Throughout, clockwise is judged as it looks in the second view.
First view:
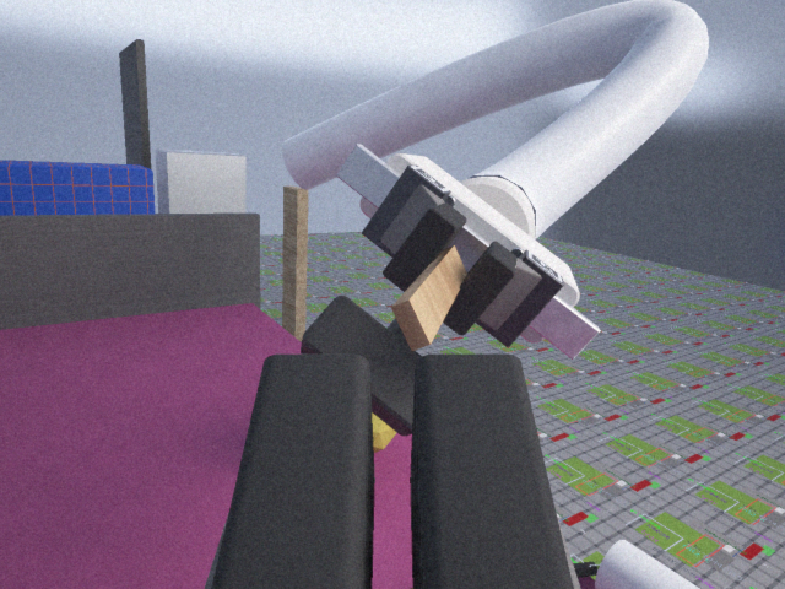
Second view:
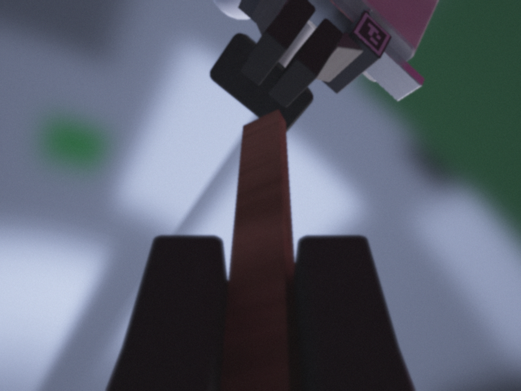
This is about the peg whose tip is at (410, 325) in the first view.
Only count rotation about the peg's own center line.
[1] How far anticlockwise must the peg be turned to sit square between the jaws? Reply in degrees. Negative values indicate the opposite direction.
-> -28.2
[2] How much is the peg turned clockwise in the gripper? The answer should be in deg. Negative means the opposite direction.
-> -28.2
